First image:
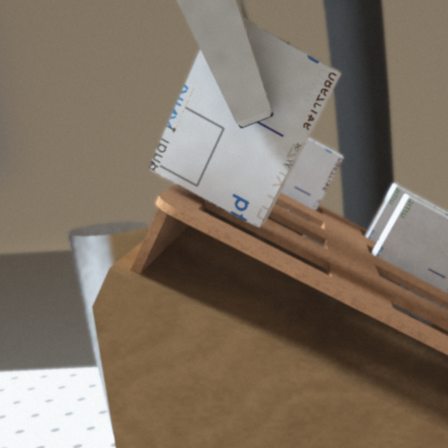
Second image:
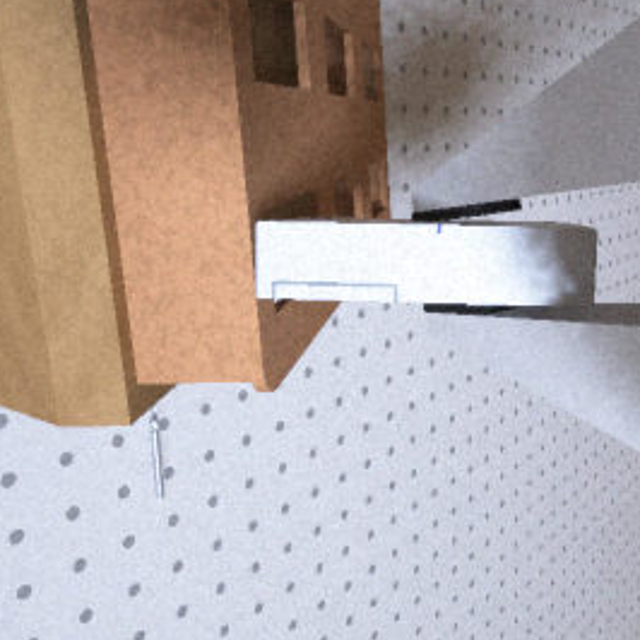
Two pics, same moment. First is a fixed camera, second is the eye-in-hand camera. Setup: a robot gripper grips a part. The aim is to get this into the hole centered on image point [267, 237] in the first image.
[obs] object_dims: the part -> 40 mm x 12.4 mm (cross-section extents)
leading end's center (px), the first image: (208, 196)
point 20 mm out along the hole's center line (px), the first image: (295, 183)
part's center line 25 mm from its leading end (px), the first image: (241, 127)
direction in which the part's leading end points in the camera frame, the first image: [-0.47, 0.83, 0.30]
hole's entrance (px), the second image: (299, 243)
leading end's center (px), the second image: (285, 252)
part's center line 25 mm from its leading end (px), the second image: (418, 255)
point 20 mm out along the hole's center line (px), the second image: (390, 240)
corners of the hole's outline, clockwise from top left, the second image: (266, 209), (317, 187), (323, 268), (275, 314)
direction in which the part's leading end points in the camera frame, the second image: [-1.00, -0.03, 0.08]
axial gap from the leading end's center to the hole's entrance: 2.8 mm
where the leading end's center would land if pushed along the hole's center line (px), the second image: (270, 252)
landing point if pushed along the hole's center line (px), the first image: (204, 204)
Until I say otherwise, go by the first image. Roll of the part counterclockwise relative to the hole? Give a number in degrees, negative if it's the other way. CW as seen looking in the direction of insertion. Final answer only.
-6
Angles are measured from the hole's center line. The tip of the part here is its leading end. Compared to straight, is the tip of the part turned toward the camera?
No
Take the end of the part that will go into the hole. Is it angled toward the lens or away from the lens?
Away from the lens
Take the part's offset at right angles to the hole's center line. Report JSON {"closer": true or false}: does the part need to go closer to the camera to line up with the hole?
{"closer": true}
